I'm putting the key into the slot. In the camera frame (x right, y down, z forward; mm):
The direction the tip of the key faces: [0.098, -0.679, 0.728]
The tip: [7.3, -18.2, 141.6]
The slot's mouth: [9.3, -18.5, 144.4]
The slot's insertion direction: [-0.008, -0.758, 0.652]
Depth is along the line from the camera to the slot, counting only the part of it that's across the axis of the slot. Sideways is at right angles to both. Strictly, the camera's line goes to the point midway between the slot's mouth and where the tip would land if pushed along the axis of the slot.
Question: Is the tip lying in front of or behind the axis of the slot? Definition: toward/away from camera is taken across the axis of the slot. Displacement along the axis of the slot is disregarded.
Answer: In front
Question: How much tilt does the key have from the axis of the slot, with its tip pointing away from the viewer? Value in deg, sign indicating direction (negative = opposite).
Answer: +7
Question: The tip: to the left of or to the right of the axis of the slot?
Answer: Left
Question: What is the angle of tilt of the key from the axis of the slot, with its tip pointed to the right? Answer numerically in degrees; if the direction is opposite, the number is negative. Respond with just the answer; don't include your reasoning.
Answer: +6
